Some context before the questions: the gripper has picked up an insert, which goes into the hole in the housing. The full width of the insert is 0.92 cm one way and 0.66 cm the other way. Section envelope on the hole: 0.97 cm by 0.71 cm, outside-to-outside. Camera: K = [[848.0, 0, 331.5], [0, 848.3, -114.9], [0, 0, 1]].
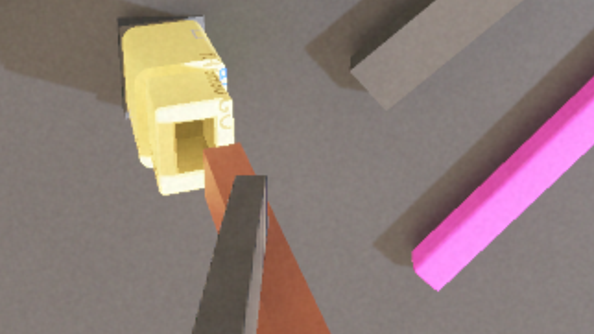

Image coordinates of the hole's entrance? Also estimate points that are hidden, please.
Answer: (196, 146)
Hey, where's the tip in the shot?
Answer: (221, 167)
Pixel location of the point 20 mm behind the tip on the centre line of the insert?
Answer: (250, 236)
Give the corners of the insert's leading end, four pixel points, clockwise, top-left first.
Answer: (205, 149), (236, 143), (238, 185), (206, 191)
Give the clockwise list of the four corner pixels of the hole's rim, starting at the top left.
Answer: (175, 124), (214, 118), (217, 168), (178, 175)
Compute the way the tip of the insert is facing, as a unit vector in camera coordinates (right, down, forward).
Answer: [-0.34, -0.22, 0.91]
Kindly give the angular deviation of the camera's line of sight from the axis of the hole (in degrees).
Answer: 26°
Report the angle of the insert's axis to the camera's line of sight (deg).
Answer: 34°
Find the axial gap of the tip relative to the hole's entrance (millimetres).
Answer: 6.6 mm
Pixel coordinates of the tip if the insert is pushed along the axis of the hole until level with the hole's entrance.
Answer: (214, 151)
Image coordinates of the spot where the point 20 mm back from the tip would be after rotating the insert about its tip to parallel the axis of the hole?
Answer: (247, 226)
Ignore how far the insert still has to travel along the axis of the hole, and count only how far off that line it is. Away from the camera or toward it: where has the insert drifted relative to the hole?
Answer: Away from it
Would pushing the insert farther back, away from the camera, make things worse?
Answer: Yes
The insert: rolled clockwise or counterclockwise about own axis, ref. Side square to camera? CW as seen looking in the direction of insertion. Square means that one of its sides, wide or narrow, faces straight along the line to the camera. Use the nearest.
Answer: Clockwise
